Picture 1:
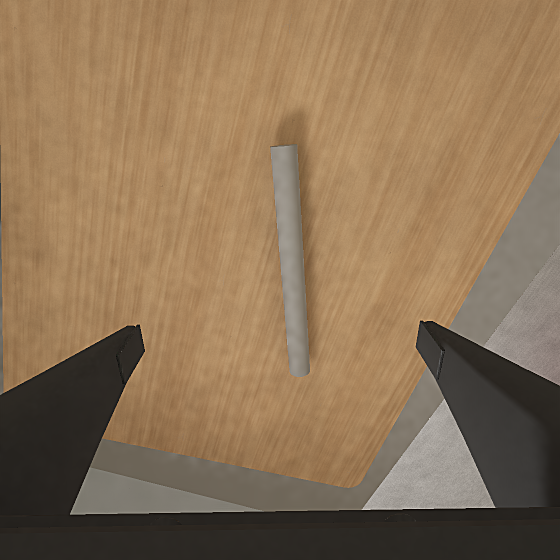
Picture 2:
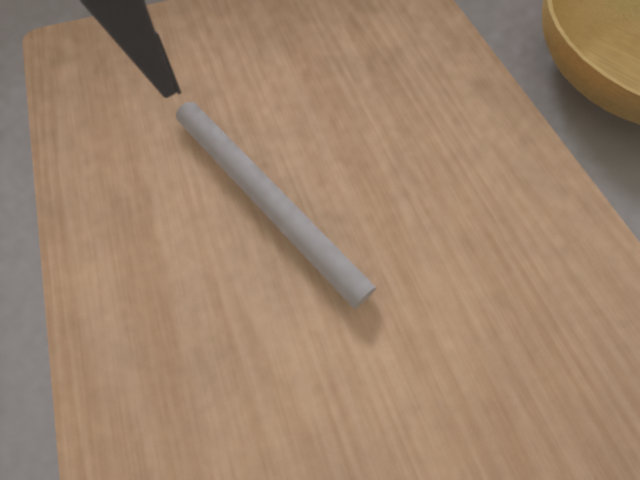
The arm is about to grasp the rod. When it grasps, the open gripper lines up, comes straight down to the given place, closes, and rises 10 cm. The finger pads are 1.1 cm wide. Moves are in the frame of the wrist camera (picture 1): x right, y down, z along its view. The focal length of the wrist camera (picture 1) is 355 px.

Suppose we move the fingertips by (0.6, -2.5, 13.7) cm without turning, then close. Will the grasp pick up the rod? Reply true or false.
false

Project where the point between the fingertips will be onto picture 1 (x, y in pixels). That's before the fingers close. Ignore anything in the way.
(288, 272)

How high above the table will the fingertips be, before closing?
1.7 cm

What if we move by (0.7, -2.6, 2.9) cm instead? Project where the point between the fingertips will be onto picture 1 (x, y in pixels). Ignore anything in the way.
(296, 264)

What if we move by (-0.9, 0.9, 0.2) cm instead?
(253, 361)

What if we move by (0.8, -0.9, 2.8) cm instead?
(299, 304)

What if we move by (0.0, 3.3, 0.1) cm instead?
(280, 429)
